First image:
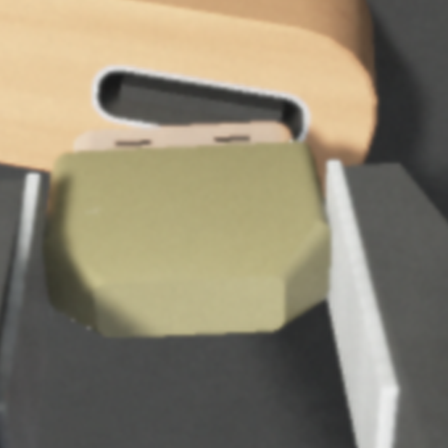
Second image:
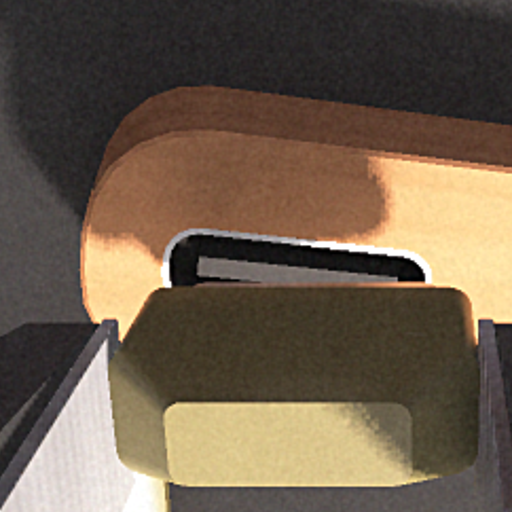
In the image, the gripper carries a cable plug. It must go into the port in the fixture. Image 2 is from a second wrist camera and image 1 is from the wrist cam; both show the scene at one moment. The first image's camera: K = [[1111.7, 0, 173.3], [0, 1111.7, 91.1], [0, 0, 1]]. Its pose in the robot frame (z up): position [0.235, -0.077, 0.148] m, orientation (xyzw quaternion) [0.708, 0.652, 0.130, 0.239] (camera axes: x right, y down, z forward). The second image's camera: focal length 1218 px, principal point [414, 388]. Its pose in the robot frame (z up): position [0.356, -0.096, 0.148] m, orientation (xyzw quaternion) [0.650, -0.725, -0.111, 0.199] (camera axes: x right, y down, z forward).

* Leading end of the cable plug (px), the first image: [182, 148]
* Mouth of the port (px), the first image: [199, 108]
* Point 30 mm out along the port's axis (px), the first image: [170, 250]
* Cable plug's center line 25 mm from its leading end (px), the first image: [188, 281]
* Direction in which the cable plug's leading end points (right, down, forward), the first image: [-0.02, -0.52, 0.86]
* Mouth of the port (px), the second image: [299, 279]
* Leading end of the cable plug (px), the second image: [315, 314]
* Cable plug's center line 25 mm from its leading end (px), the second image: [293, 423]
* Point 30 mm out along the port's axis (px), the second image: [320, 397]
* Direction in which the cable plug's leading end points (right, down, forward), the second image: [0.00, -0.41, 0.91]
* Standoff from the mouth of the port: 10 mm
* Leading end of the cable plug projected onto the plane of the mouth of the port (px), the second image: [309, 280]
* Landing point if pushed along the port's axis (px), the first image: [192, 106]

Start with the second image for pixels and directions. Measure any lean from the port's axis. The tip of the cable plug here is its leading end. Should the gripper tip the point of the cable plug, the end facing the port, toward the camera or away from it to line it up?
Toward the camera

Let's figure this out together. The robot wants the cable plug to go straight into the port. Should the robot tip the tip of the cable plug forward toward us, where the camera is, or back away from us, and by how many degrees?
Forward toward us, 1.9 degrees.

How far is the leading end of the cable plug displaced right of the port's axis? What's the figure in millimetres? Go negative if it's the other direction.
1

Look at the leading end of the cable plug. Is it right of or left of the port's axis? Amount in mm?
Right, 1 mm

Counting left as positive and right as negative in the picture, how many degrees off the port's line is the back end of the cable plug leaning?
8.1°

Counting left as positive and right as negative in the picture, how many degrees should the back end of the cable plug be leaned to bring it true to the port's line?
-8.1°

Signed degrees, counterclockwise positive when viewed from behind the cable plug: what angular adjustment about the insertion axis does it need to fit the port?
-9.2

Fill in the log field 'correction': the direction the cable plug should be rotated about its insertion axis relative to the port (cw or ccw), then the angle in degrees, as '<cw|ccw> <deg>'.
cw 9.2

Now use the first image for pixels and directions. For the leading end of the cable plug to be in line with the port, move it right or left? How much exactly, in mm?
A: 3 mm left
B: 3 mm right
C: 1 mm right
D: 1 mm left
C
